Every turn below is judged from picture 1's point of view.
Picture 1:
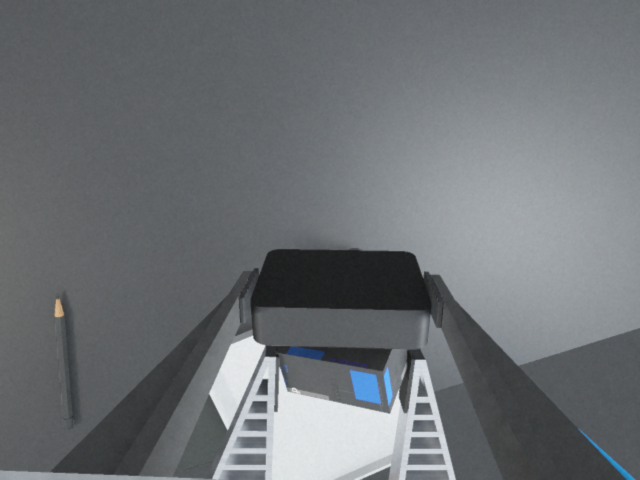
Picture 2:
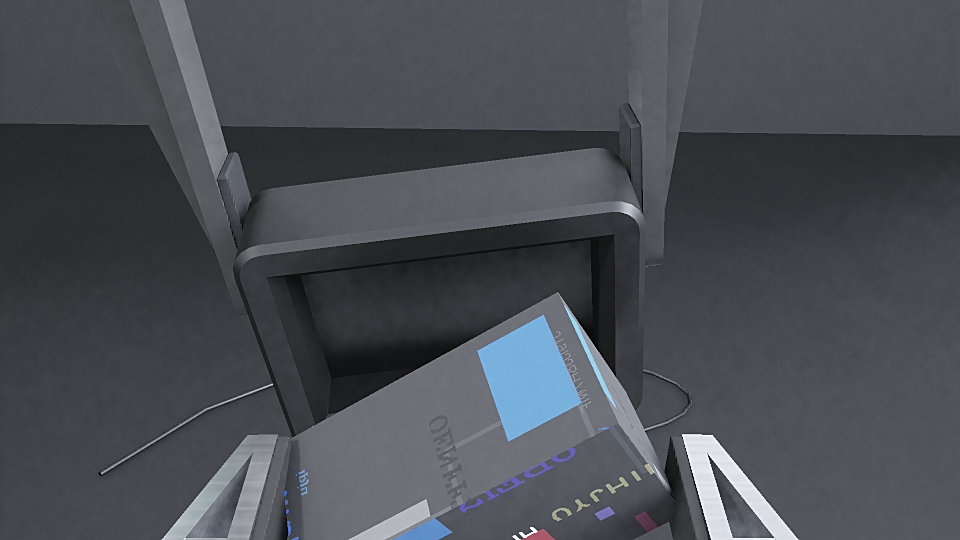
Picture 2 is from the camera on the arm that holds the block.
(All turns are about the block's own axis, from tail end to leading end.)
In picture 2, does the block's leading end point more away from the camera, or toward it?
Away
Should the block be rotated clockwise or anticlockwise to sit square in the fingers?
Anticlockwise
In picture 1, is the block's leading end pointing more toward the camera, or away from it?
Toward
